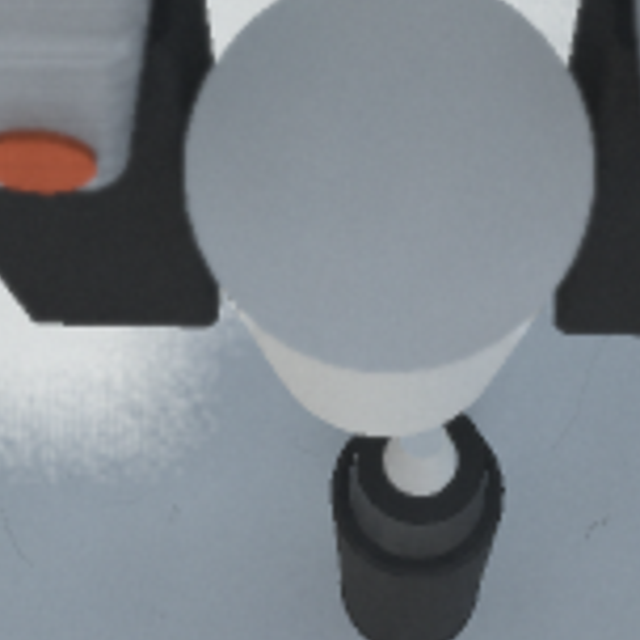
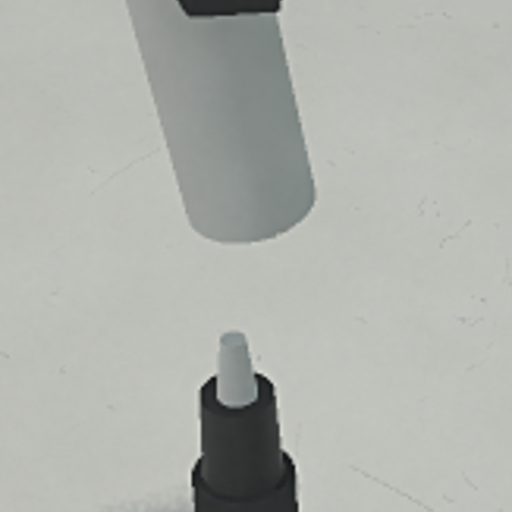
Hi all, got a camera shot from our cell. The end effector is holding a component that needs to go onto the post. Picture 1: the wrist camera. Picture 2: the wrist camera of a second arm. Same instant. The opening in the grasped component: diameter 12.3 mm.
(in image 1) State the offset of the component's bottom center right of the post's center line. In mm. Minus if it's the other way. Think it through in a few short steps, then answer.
Bottom at (386, 312), post at (422, 436)
Gap along the axis ≈ 17.9 mm
Pushed straight on, it lands at (385, 374)
Its miss has a component of 35.8 px left
Scale that way ≈ 13.8 px/mm
Offset = 35.8 / 13.8 = 2.6 mm
So: -2.6
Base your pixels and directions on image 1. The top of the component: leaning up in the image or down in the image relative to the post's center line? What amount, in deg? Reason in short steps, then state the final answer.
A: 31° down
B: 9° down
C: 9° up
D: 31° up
Bottom at (386, 312)
50 mm back along its center line: (388, 196)
If it were straight, that would be at (387, 22)
The difference has a component of 170.0 px down in the image
At about 22.04 px/mm, that's 170.0 / 22.04 = 7.7 mm
Its top leans asin(7.7 / 50) = 9° that way, so its bottom points up in the image
So: B
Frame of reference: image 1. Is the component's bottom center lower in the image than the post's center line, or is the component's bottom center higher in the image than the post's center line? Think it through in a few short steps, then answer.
Bottom at (386, 312), post at (422, 436)
Gap along the axis ≈ 17.9 mm
Pushed straight on, it lands at (385, 374)
Its miss has a component of 62.2 px up in the image
Scale that way ≈ 13.57 px/mm
Offset = 62.2 / 13.57 = 4.6 mm
So: Higher
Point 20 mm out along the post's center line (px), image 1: (427, 373)
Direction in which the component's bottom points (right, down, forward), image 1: [0.04, 0.09, 1.00]
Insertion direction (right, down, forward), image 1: [0.04, 0.24, 0.97]
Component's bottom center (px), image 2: (251, 204)
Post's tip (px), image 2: (232, 339)
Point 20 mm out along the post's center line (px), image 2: (222, 208)
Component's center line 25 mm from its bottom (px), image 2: (207, 29)
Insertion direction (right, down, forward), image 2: [-0.02, 0.74, 0.68]
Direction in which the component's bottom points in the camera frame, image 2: [0.13, 0.69, 0.71]
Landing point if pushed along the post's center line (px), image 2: (259, 319)
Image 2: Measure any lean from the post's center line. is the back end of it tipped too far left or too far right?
left
